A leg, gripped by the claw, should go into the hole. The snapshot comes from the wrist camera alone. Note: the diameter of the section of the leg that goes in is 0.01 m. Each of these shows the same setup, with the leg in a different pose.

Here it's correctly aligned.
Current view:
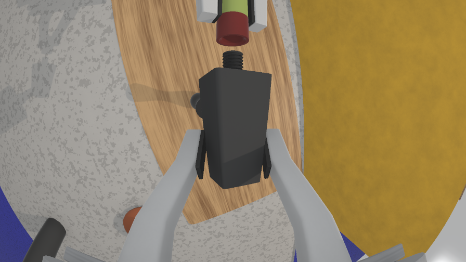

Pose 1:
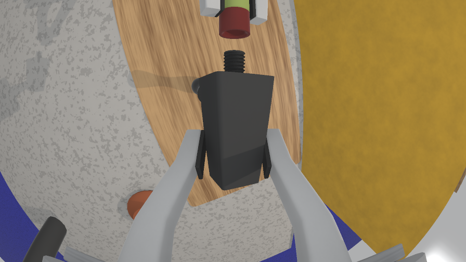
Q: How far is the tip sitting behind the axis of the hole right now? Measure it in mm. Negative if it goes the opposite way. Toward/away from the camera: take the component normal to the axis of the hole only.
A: -8
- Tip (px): (234, 52)

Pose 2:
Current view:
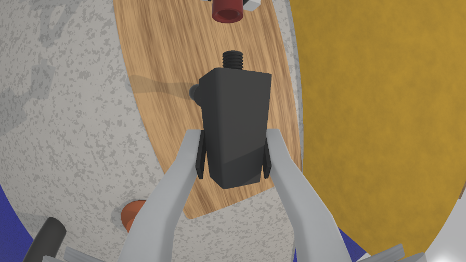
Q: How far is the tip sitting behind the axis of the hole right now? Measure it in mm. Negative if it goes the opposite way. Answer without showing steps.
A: 0
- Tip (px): (232, 53)

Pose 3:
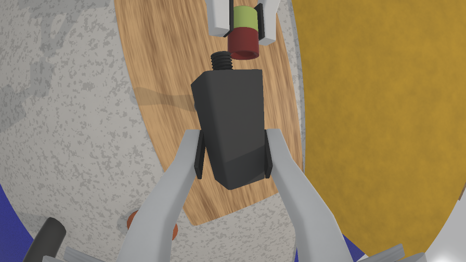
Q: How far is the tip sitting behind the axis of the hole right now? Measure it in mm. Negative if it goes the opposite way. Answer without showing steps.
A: -5
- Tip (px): (220, 54)

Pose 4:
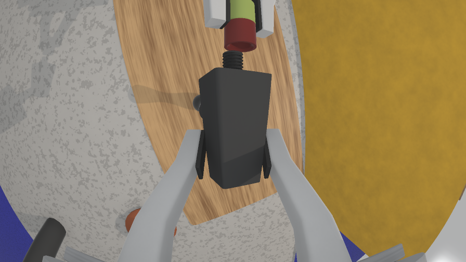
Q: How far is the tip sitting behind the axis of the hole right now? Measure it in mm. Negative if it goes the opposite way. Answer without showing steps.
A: -2
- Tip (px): (232, 53)

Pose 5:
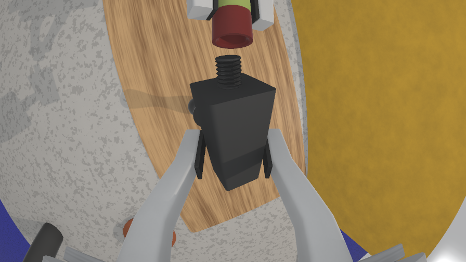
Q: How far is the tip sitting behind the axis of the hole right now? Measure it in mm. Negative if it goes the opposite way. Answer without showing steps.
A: -2
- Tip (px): (228, 56)

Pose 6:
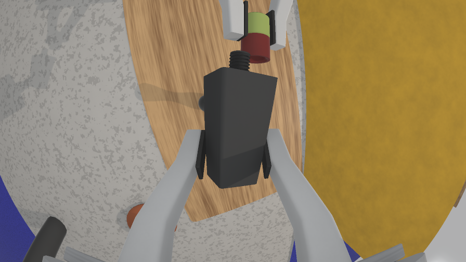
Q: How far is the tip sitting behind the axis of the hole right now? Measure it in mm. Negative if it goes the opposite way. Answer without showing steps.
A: -12
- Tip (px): (240, 53)

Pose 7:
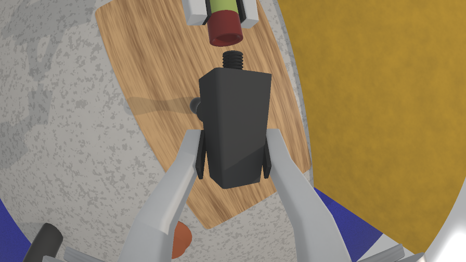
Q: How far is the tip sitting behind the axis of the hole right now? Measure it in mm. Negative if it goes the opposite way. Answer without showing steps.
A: 3
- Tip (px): (232, 53)
